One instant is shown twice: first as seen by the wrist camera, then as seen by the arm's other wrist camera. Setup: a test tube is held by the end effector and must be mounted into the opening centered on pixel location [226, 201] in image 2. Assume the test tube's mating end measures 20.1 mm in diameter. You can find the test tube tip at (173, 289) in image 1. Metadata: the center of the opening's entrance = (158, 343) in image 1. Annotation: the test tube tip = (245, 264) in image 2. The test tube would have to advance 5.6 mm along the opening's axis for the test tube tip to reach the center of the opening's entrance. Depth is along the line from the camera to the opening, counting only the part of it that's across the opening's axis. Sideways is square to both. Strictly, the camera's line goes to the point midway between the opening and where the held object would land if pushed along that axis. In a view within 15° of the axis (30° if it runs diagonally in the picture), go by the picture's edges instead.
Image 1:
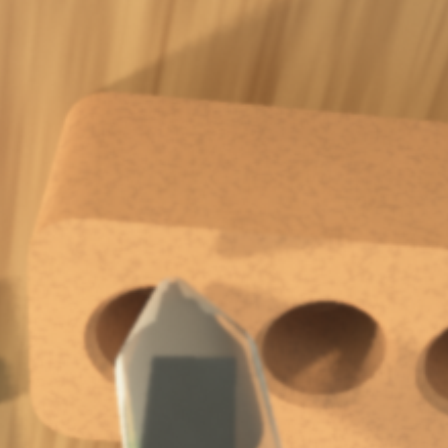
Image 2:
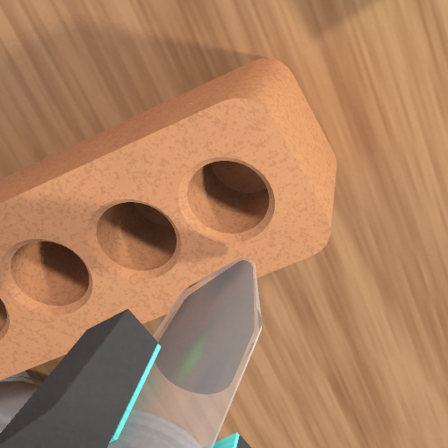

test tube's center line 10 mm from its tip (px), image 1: (180, 331)
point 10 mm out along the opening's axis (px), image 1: (153, 384)
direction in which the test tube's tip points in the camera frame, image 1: [-0.17, -0.60, 0.78]
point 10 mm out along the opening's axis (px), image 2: (217, 221)
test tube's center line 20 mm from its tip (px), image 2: (215, 322)
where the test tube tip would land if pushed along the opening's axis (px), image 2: (250, 252)
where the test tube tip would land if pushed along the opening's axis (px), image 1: (175, 267)
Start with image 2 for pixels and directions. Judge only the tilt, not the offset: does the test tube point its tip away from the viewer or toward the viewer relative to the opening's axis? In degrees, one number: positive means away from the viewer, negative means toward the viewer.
-8
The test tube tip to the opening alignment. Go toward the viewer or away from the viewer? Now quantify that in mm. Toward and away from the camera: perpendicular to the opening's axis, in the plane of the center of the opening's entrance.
toward, 12.0 mm
